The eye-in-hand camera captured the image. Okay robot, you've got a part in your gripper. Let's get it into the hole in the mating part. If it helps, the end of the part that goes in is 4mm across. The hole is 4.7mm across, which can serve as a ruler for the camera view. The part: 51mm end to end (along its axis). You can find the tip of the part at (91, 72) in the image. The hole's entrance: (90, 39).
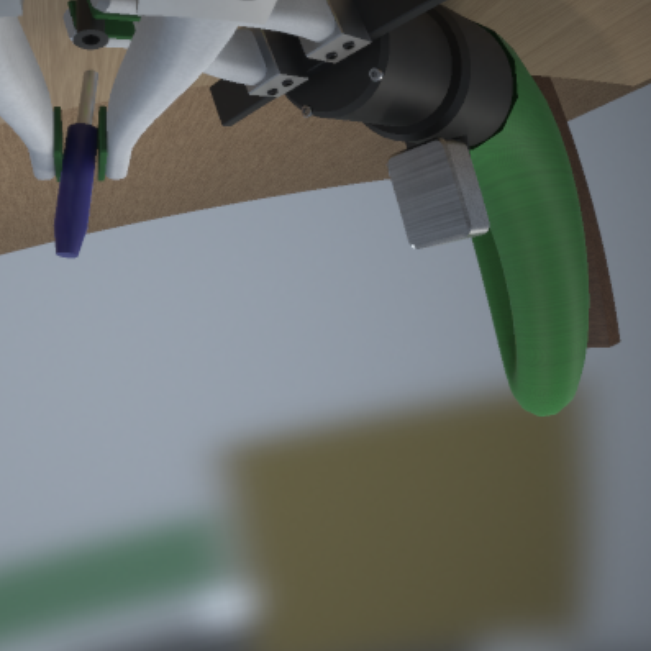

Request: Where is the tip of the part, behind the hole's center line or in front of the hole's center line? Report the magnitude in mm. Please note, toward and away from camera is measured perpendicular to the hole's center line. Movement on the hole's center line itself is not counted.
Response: Behind, 7.6 mm
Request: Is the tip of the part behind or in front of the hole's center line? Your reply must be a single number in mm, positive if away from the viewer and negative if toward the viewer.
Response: 7.6
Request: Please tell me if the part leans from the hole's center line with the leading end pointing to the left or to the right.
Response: Right
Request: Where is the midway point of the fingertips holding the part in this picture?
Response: (80, 160)
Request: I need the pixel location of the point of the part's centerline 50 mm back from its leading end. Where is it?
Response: (67, 249)
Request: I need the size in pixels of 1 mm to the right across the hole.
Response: 3.9
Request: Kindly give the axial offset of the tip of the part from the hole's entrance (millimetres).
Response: 5.6 mm
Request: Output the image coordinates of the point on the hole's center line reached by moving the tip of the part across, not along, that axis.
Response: (91, 56)
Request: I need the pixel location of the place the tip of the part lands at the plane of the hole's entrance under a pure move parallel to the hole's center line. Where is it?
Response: (91, 55)
